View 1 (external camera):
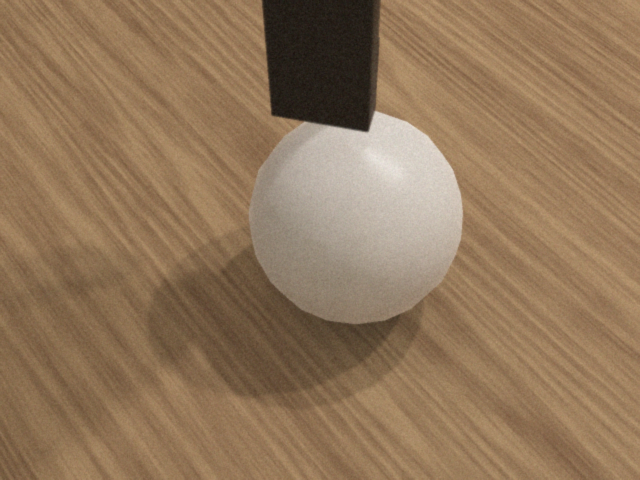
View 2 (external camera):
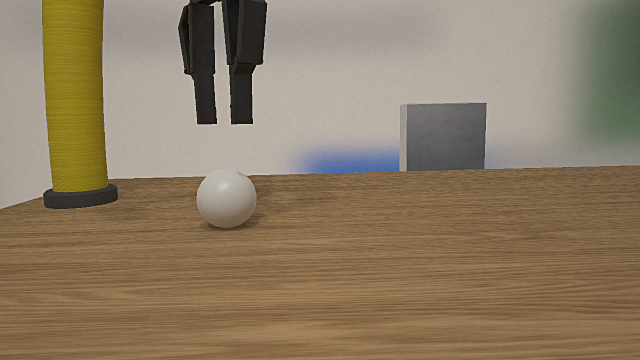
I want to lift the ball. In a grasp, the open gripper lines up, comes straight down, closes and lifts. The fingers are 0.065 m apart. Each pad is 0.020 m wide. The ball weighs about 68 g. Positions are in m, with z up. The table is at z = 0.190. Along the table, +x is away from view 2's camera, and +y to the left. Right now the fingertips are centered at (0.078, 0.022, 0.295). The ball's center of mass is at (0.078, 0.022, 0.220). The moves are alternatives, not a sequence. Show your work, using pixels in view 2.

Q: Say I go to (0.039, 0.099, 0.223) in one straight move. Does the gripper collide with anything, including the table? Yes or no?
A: Path of the gripper's tip: (223, 124) to (135, 204)
Height above the table: 0.105 m to 0.033 m
Nothing is in the way.
Answer: No

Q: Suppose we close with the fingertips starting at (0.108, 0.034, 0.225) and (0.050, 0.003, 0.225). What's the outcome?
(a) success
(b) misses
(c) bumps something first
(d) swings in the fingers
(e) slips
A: Open fingertips: (222, 188) and (240, 197)
Their height above the table: 0.035 m
Way in: clear.
The fingers overlap it by 0.025 m from their tips.
Width at the pads: 0.057 m
Once gripped, the pads press on it about 10° from head-on.
Weight: about 68 g
Center of mass: (227, 198), 0.004 m horizontally from the middle of where it's gripped
The pads can hold that.
Answer: a

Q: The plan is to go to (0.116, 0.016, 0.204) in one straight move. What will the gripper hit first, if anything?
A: Path of the gripper's tip: (223, 124) to (240, 205)
Height above the table: 0.105 m to 0.014 m
After 0.058 m, a finger hits the ball at (242, 178).
Answer: The ball

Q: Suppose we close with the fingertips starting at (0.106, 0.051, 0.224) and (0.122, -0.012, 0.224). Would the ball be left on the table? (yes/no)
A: Open fingertips: (205, 189) and (265, 186)
Their height above the table: 0.034 m
Way in: clear.
The fingers overlap it by 0.012 m from their tips.
They only catch its edge, so the first finger pushes it aside.
Answer: yes

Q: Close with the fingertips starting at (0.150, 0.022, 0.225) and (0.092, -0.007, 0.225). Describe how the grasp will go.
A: Open fingertips: (240, 182) and (257, 190)
Their height above the table: 0.035 m
Way in: a finger hits the ball at (249, 179).
Answer: A finger hits the ball on the way in.
